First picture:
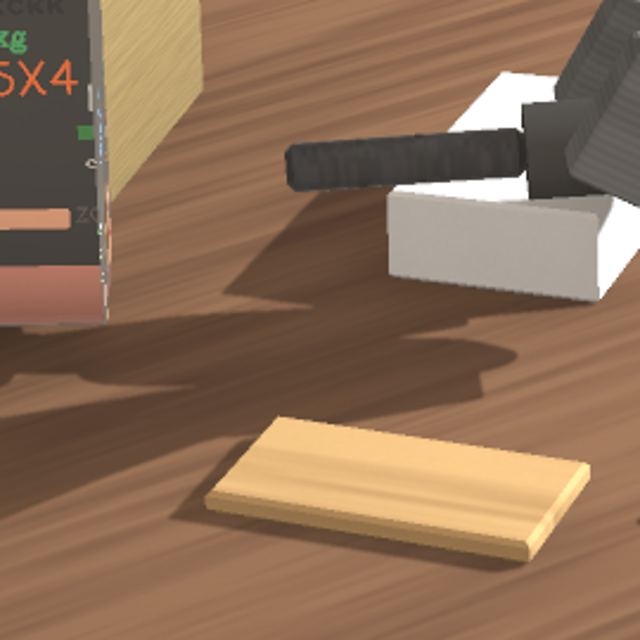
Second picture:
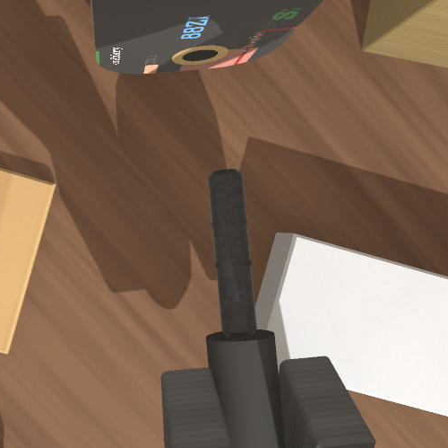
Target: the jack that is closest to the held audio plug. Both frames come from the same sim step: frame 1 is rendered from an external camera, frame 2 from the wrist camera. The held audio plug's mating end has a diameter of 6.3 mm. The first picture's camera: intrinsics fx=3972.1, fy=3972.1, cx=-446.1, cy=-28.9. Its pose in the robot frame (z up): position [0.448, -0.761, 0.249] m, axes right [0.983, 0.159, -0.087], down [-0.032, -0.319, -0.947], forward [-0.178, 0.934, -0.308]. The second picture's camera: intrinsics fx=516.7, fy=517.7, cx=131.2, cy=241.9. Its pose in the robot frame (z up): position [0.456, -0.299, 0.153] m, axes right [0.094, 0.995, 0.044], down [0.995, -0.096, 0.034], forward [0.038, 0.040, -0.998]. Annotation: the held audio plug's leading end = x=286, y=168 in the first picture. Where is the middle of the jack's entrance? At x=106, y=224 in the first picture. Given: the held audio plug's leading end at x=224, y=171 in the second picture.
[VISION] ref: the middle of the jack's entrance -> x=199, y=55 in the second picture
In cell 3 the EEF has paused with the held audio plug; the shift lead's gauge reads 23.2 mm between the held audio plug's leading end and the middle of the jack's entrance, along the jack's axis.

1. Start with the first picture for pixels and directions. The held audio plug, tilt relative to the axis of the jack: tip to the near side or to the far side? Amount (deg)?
2° to the far side
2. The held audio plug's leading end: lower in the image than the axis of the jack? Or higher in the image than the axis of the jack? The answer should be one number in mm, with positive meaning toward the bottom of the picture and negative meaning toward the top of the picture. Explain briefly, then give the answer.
Tip at x=286, y=168, jack at x=106, y=224
Gap along the axis ≈ 23.2 mm
Pushed straight in, it lands at x=104, y=172
Its miss has a component of 51.9 px toward the top of the picture
Scale that way ≈ 7.73 px/mm
Offset = 51.9 / 7.73 = 6.7 mm
Answer: -6.7
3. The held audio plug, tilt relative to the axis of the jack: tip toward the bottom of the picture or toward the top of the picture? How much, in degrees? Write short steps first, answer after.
Tip at x=286, y=168
30 mm back along its center line: x=525, y=151
If it were straight, that would be at x=525, y=162
The difference has a component of 11.2 px toward the top of the picture
At about 7.88 px/mm, that's 11.2 / 7.88 = 1.4 mm
Its back end leans asin(1.4 / 30) = 3° that way, so its tip points toward the bottom of the picture
Answer: 3° down
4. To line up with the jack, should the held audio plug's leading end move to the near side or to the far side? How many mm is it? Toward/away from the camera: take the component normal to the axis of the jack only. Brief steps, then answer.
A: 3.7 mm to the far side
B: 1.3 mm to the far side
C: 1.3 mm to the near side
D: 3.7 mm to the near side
The first picture: tip at x=286, y=168, jack at x=106, y=224
The second picture: tip at x=224, y=171, jack at x=199, y=55
Let g be the gap along the axis, d the offset away from the first picture's camera, and s the offset downward in the first picture
s ≈ -6.7 mm
In the first picture it looks 23.1 mm out along the axis: 1.0 g + 0.04 d = 23.1
In the second picture it looks 2.6 mm across the axis (right is positive): 0.84 d - 0.55 s = 2.6
Solving: g = 23.2 mm, d = -1.3 mm
Answer: B
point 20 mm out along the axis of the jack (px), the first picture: x=262, y=221
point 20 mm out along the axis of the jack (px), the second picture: x=209, y=158
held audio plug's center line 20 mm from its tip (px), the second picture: x=234, y=280
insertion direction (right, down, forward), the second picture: [-0.09, -0.99, -0.04]
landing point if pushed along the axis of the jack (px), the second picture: x=213, y=42
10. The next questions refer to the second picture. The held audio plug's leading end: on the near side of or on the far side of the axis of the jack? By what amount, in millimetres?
6.3 mm to the near side
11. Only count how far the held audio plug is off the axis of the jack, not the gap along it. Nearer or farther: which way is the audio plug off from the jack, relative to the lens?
Nearer
